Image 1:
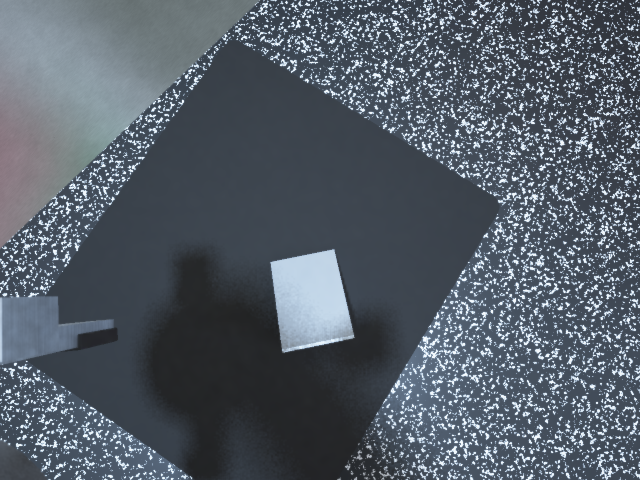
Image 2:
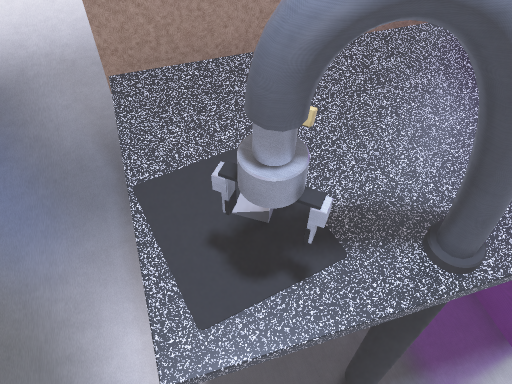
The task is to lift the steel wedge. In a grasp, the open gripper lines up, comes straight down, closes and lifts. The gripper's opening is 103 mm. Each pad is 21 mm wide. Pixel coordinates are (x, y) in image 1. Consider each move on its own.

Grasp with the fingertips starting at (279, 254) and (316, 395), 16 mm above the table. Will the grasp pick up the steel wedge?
No

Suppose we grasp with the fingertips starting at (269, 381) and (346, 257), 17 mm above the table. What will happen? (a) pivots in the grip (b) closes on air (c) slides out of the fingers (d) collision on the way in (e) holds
c
